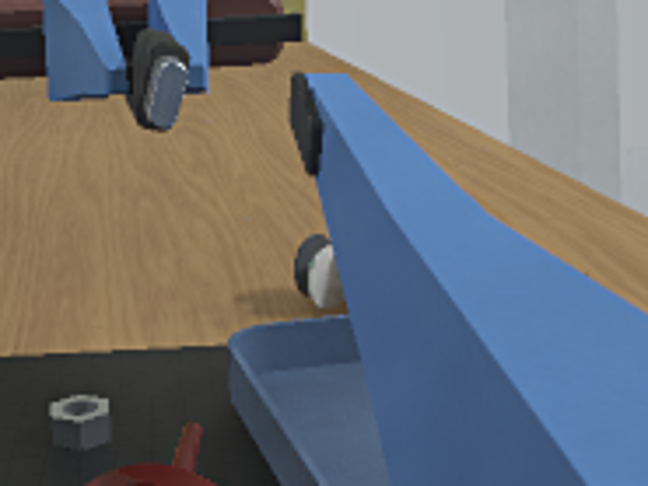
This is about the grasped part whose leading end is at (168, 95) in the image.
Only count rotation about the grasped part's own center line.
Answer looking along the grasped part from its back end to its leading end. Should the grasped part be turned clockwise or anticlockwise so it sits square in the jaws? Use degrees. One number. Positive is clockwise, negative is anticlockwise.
+16

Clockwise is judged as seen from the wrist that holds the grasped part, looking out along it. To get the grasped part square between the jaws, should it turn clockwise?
Yes

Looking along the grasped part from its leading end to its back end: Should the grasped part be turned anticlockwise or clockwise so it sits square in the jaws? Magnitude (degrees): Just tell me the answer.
16° anticlockwise
